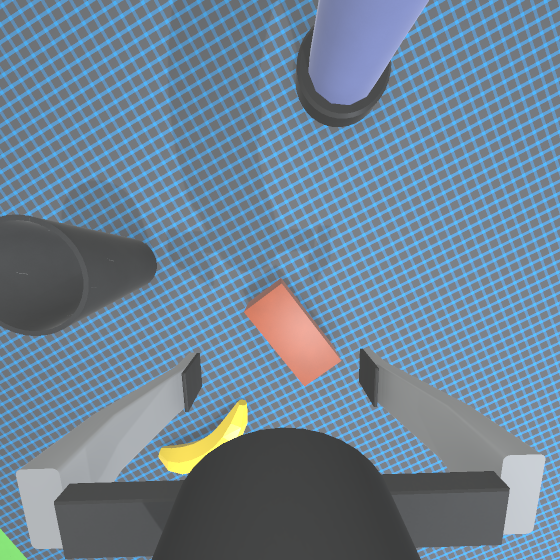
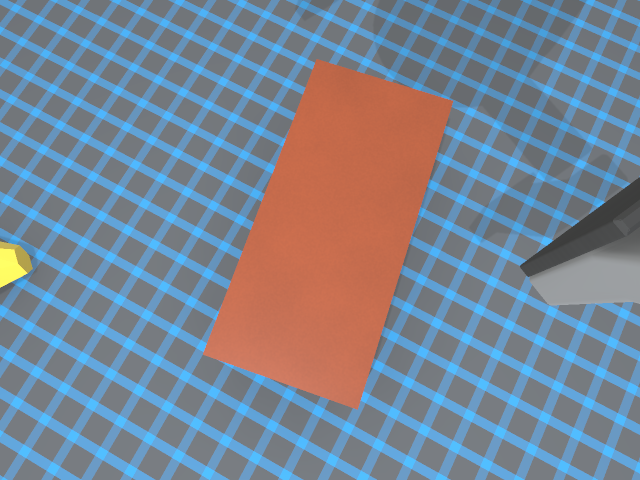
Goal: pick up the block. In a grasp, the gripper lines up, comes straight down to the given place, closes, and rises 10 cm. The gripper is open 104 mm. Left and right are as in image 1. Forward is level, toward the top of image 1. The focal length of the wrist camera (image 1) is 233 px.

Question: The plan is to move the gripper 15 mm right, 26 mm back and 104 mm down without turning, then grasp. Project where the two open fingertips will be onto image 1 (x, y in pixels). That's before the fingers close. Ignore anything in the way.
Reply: (246, 341) and (339, 338)

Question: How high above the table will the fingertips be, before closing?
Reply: 18 mm

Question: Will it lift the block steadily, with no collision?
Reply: Yes

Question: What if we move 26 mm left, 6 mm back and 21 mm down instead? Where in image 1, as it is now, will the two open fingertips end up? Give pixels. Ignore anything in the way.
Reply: (176, 362) and (314, 358)

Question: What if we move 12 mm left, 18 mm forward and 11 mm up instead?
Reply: (173, 351) and (346, 346)

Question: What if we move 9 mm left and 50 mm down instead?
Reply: (209, 338) and (329, 335)

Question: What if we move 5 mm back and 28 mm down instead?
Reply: (213, 355) and (346, 352)

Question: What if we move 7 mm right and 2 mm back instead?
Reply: (212, 371) and (370, 367)

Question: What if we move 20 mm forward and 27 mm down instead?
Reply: (211, 326) and (348, 322)

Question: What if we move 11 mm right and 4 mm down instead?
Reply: (219, 366) and (373, 362)

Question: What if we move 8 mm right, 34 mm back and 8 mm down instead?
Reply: (218, 407) and (363, 403)
